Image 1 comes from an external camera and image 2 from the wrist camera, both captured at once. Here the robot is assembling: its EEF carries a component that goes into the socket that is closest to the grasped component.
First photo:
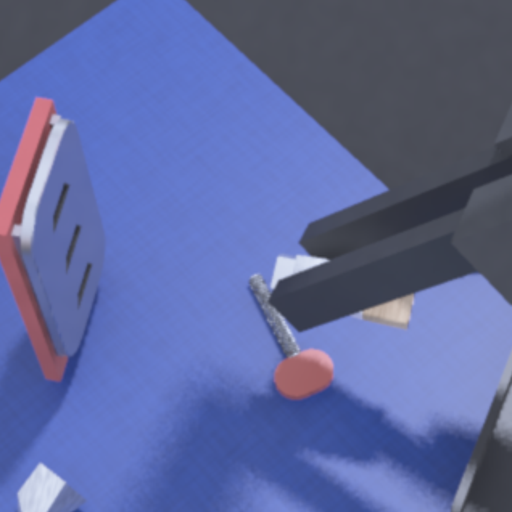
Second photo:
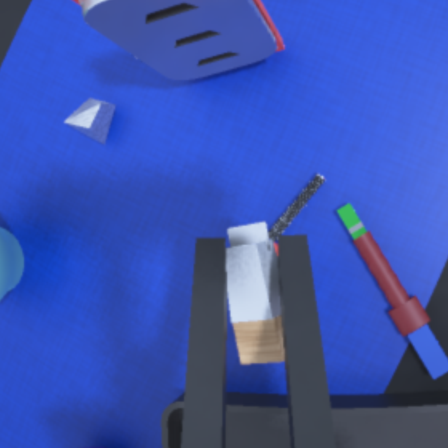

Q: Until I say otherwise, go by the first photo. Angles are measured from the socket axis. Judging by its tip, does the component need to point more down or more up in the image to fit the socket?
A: down

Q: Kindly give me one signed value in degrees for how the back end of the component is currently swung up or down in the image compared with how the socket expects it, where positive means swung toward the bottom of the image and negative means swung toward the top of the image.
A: +2°

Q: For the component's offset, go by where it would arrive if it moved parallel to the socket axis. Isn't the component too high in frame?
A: Yes

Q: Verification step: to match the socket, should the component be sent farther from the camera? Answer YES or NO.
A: NO

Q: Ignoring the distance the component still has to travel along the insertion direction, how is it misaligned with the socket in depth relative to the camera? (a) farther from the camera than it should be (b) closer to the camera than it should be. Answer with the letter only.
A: a
